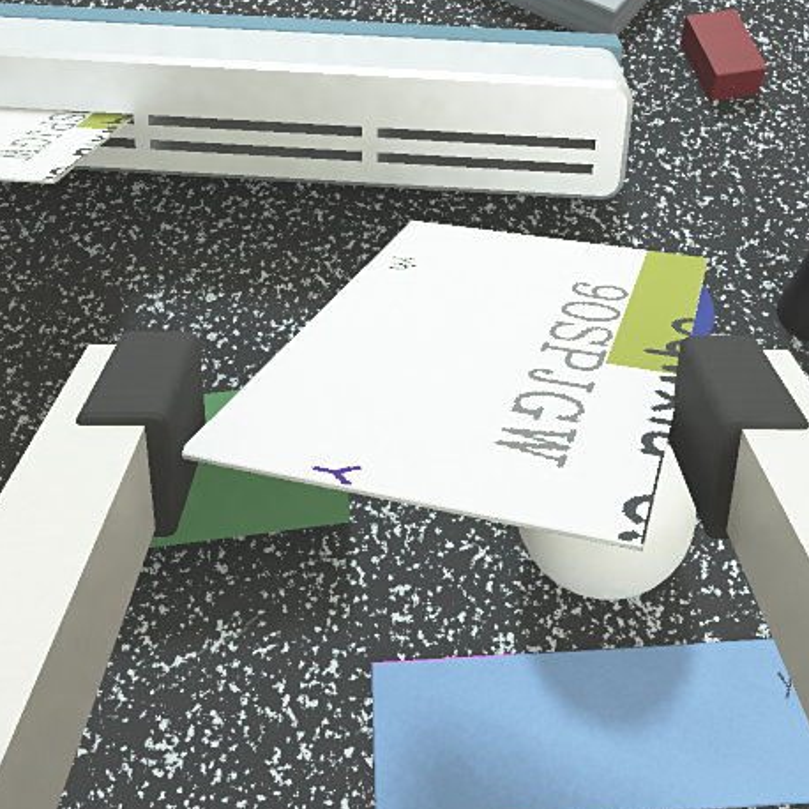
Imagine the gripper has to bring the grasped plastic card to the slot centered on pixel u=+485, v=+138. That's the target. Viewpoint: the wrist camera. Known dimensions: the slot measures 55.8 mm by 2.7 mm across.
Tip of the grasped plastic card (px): [554, 240]
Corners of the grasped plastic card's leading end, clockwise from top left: [419, 221], [699, 256], [698, 261], [419, 225]
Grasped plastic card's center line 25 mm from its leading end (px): [522, 292]
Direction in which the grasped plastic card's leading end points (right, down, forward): [0.30, -0.36, 0.88]
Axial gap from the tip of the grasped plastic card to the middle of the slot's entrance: 85.6 mm
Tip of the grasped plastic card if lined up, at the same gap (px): [477, 269]
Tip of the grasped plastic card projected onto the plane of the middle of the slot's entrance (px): [540, 116]
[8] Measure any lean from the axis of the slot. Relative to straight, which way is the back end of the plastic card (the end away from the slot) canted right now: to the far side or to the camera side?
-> Camera side
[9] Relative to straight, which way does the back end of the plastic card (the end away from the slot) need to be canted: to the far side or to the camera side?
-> Far side
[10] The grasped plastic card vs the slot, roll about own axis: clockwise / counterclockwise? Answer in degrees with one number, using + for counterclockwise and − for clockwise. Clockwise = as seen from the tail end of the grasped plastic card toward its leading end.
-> 1
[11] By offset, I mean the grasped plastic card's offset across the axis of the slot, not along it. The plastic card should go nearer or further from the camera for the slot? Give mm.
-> Further, 5.4 mm.
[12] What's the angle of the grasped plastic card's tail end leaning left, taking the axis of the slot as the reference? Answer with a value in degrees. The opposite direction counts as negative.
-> 14
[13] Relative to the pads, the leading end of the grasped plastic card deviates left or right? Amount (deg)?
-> 19 deg right
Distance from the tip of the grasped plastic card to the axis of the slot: 15.0 mm
